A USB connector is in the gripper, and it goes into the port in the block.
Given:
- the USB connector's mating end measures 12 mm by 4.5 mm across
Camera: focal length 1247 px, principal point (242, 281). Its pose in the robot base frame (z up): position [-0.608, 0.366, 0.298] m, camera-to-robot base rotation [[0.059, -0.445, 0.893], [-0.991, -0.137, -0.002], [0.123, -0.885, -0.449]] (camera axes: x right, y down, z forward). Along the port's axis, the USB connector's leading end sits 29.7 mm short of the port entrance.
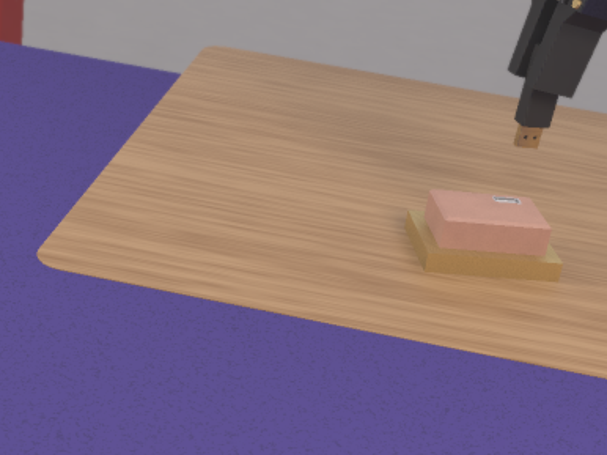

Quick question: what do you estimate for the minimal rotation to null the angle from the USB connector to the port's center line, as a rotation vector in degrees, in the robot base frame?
[-2, 0, 0]
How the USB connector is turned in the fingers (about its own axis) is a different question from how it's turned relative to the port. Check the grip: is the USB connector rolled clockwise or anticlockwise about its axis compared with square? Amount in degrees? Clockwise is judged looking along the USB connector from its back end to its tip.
Can't tell exactly from this view: somewhere between 25° clockwise and 5° anticlockwise. A closer look or another angle would help.
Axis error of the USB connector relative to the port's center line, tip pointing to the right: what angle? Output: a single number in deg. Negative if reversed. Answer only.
-2
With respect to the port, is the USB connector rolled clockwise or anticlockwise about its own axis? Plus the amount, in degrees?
Can't tell exactly from this view: probably between 17° clockwise and 14° anticlockwise. I'd look again from closer, or from another side.
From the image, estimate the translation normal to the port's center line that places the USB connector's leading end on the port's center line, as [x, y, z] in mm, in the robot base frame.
[-0.8, 3.0, 0.0]
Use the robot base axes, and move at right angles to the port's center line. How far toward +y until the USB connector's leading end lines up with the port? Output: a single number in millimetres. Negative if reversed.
3.0
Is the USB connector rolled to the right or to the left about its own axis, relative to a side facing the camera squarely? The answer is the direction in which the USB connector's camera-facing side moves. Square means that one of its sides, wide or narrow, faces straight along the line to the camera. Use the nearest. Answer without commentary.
right
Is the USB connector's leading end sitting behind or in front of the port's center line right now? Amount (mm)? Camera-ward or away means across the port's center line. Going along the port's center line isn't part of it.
Can't tell exactly from this view: somewhere between 5.0 mm in front and 5.0 mm behind. I'd look again from closer, or from another side.
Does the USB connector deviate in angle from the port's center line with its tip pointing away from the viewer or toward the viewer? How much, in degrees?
1° toward
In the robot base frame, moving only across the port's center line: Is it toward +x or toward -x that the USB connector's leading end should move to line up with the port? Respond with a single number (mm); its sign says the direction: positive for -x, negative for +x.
0.8
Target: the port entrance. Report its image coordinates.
(506, 200)
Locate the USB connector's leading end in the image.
(525, 146)
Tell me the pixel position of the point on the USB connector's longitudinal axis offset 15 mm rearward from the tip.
(533, 118)
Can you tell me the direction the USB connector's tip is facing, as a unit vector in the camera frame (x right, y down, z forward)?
[-0.16, 0.88, 0.44]
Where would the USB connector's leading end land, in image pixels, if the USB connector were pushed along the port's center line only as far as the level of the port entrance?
(512, 200)
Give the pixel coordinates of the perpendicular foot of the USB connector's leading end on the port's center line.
(519, 146)
